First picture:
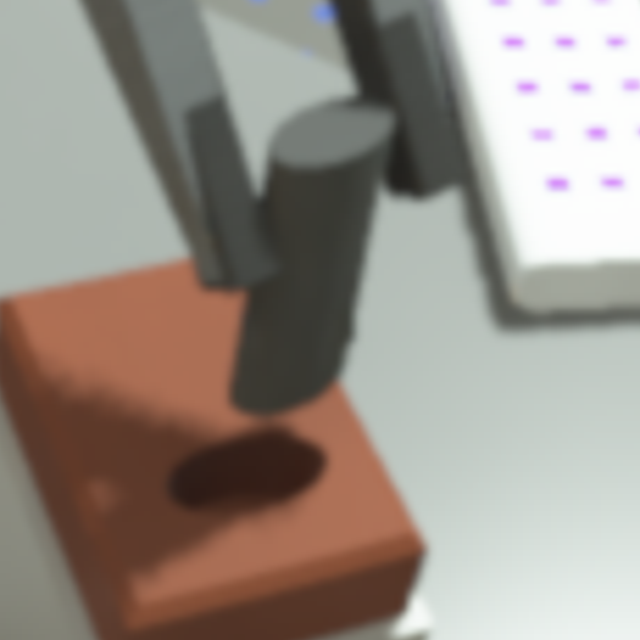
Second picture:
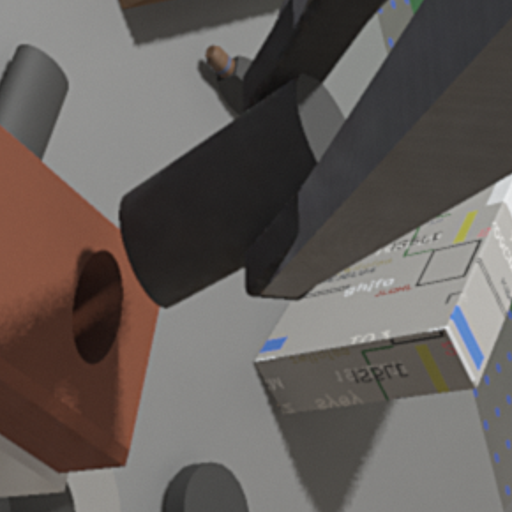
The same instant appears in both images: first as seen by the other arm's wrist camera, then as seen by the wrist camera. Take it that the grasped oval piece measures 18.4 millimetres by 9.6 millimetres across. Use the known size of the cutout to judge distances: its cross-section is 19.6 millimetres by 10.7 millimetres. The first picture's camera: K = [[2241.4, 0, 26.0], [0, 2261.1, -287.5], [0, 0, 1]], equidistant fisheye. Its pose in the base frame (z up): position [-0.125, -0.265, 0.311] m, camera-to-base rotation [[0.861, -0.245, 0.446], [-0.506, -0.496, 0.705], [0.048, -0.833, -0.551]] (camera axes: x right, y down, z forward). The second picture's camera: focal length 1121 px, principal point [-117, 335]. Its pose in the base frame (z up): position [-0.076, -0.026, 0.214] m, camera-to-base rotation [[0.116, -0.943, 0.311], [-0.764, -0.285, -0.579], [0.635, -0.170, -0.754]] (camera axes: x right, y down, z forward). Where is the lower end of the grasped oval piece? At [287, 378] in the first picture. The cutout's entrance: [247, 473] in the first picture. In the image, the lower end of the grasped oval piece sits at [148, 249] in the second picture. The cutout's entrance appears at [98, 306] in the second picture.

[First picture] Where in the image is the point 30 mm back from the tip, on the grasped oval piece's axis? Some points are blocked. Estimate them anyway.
[329, 149]

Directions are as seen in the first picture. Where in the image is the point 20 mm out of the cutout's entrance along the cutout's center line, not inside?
[269, 360]

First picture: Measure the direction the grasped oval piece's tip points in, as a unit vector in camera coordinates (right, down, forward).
[-0.09, 0.93, 0.35]

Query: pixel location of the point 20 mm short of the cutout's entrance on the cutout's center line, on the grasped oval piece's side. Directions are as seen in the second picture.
[211, 278]

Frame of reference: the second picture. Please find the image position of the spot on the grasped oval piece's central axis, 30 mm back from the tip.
[315, 147]

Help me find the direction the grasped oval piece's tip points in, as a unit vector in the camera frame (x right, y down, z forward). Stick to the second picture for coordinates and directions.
[-0.50, 0.36, 0.79]

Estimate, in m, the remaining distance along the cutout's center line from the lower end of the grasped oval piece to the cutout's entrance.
0.011 m

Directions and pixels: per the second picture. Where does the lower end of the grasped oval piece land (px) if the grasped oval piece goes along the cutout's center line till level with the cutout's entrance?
[89, 266]

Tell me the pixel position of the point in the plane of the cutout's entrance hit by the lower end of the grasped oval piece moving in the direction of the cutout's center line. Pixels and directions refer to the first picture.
[275, 438]

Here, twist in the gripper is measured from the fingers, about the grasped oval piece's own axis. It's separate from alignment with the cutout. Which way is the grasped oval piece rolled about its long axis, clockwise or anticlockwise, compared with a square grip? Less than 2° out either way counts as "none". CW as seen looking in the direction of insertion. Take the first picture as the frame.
Anticlockwise

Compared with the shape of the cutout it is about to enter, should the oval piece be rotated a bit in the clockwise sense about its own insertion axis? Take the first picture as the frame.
Yes

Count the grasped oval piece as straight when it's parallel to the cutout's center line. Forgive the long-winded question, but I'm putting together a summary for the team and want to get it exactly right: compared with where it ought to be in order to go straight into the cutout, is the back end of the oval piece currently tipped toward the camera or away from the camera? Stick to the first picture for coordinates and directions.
Away

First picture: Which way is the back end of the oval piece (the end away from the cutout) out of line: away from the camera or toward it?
Away from the camera

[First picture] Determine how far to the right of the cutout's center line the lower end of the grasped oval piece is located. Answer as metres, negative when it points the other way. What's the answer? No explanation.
0.002

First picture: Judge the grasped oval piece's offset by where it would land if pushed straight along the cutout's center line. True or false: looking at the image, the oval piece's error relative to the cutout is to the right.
True

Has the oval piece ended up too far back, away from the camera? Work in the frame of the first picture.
Yes

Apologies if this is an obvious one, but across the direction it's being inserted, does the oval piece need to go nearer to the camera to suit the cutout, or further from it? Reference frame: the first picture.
nearer

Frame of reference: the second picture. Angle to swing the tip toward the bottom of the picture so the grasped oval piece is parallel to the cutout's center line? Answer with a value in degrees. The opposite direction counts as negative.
-12.4

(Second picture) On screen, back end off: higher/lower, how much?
Higher, 12.4°
